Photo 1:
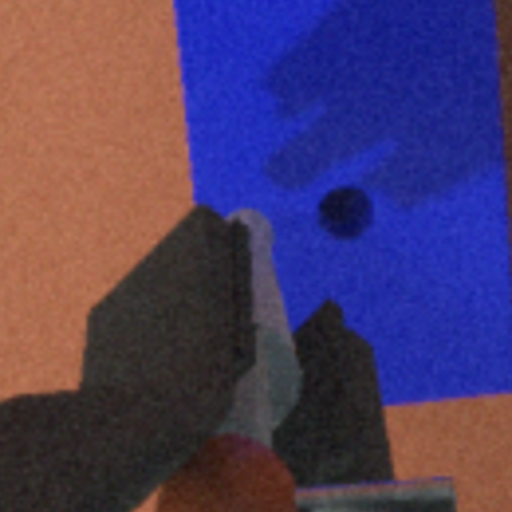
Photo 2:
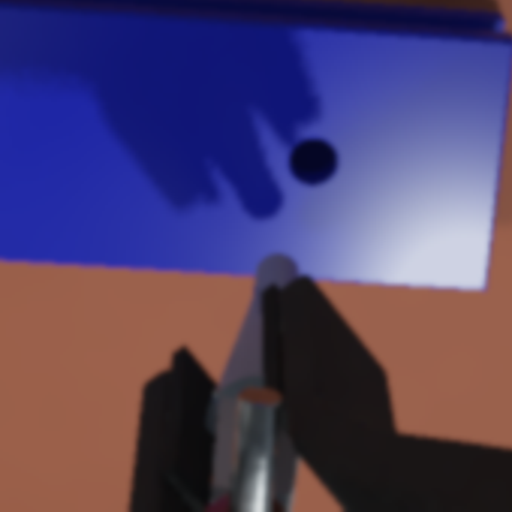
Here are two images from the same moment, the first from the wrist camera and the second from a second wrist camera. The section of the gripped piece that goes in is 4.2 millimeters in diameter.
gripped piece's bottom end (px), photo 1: (246, 232)
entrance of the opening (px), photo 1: (346, 213)
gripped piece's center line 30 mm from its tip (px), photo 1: (232, 447)
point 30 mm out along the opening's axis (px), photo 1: (383, 442)
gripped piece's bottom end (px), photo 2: (278, 272)
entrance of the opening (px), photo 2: (313, 161)
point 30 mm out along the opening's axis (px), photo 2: (332, 327)
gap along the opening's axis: 6.5 mm
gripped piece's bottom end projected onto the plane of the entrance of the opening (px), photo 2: (276, 238)
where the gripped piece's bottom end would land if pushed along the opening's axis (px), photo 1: (245, 192)
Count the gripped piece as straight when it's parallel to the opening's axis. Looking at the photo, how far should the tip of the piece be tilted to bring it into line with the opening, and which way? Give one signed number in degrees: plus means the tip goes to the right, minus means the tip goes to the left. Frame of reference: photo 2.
-5.2°
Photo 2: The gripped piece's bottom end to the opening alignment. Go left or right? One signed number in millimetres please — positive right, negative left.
4.2
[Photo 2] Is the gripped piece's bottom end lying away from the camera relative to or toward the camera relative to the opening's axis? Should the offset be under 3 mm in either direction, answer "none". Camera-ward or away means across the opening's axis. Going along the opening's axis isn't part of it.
away
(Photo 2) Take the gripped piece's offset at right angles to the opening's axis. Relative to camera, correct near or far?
Near
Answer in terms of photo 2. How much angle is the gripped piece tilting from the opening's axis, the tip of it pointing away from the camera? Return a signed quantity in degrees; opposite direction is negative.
-1.9
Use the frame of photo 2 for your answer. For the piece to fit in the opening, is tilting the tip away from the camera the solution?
Yes
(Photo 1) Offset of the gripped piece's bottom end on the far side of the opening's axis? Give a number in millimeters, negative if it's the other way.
-3.0
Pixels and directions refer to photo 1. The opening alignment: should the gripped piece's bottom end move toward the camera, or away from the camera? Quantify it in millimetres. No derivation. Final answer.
away, 3.0 mm
